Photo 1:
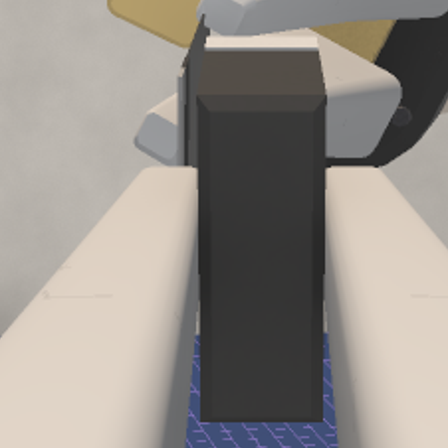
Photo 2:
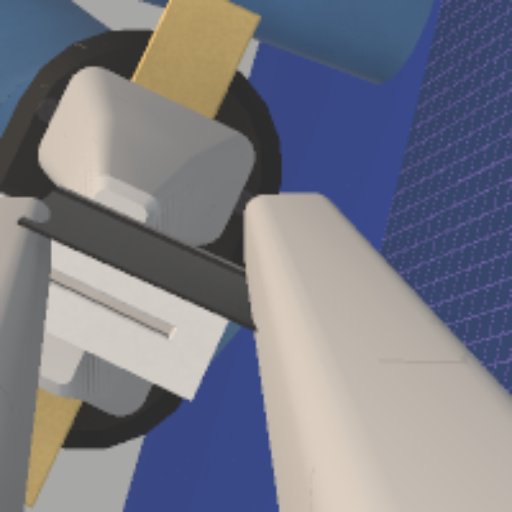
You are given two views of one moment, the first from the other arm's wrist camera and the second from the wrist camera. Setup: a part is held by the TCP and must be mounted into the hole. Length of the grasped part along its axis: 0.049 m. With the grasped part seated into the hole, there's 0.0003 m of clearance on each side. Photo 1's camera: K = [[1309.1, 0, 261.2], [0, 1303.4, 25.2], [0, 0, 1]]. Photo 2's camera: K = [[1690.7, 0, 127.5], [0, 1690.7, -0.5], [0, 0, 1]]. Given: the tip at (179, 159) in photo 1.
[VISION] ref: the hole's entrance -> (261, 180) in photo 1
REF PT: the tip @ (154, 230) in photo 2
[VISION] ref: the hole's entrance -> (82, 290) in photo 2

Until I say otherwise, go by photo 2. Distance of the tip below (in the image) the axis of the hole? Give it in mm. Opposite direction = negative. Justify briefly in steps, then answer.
Tip at (154, 230), hole at (82, 290)
Gap along the axis ≈ 18.8 mm
Pushed straight in, it lands at (153, 223)
Its miss has a component of 67.1 px toward the top of the picture
Scale that way ≈ 8.93 px/mm
Offset = 67.1 / 8.93 = 7.5 mm
Final answer: -7.5
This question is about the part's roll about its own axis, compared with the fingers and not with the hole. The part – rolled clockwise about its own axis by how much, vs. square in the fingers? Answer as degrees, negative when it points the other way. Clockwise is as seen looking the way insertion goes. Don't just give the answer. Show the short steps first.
Across its tip, its midline runs from (62, 189) to (247, 272)
Square in the fingers, that would run from (53, 231) to (255, 229)
So it's rolled about 25° clockwise
Final answer: 25
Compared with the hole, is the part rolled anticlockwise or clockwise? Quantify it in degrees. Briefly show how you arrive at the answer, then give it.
Across its tip, its midline runs from (62, 189) to (247, 272)
Matched to the hole, that would run from (62, 187) to (246, 274)
So it's rolled about 1° anticlockwise
Final answer: Anticlockwise, 1°
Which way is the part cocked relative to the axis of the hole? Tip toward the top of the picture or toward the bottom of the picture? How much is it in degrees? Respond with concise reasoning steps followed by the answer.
Tip at (154, 230)
30 mm back along its center line: (152, 257)
If it were straight, that would be at (156, 245)
The difference has a component of 12.7 px toward the bottom of the picture
At about 11.94 px/mm, that's 12.7 / 11.94 = 1.1 mm
Its rear end leans asin(1.1 / 30) = 2° that way, so its tip points toward the top of the picture
Final answer: Up, 2°
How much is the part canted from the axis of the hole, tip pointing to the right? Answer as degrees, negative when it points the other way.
1
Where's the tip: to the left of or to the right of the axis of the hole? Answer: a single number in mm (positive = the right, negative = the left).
8.0
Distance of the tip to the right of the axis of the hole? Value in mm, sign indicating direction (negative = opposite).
8.0
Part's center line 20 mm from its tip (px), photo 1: (193, 113)
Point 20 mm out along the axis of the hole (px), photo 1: (261, 125)
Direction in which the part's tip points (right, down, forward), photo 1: [-0.04, 0.22, -0.97]
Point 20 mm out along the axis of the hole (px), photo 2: (75, 306)
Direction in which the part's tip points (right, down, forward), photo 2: [0.02, 0.06, 1.00]
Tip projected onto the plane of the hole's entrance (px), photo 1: (168, 214)
